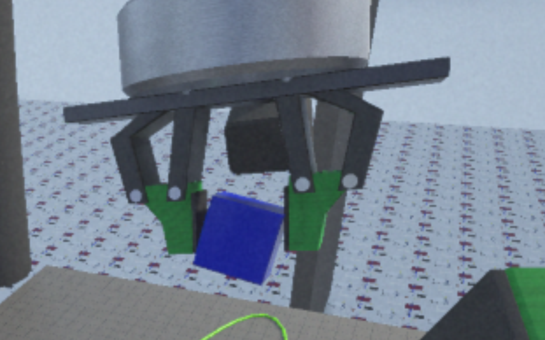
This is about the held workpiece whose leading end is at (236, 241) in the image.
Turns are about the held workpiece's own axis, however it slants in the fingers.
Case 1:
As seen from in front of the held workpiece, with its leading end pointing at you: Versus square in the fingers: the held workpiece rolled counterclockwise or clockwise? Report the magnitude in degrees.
clockwise, 18.5°
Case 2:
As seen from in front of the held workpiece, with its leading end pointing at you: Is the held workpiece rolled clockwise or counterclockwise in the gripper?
clockwise
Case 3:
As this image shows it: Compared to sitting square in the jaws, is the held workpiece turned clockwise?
yes
